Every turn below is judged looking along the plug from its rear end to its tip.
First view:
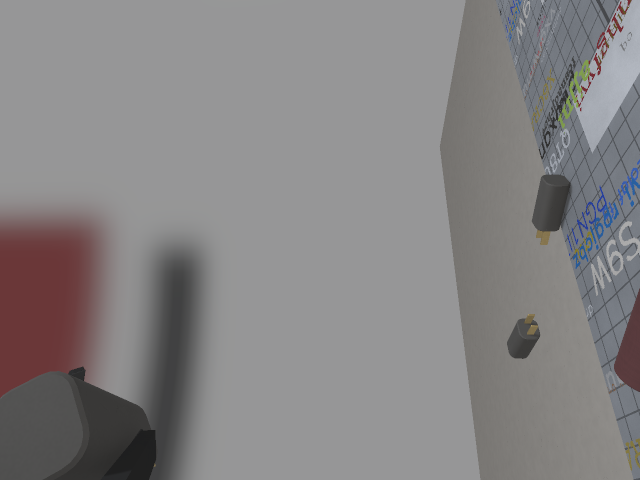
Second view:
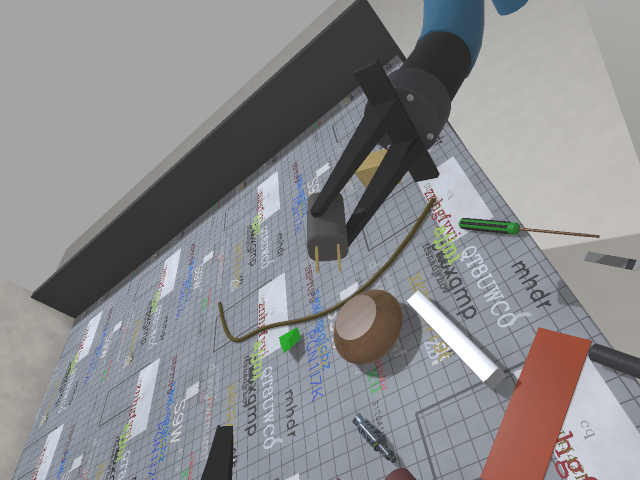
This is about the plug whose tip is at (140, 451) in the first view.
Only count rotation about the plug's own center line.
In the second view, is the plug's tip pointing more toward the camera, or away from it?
Toward

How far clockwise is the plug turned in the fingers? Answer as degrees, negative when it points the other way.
-26
